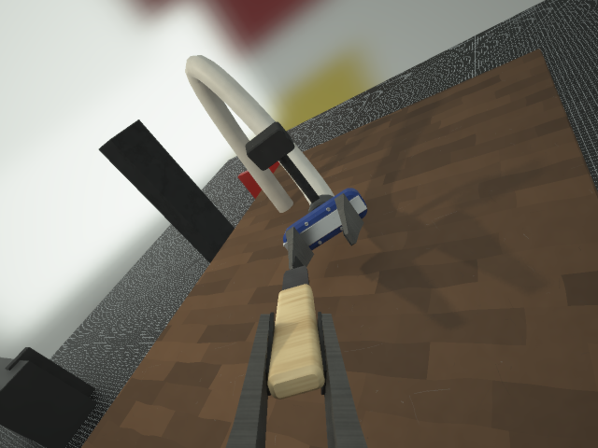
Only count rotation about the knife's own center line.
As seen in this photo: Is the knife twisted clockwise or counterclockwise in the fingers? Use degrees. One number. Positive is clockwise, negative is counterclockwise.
-16.4

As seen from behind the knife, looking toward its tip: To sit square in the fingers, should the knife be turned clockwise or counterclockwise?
clockwise
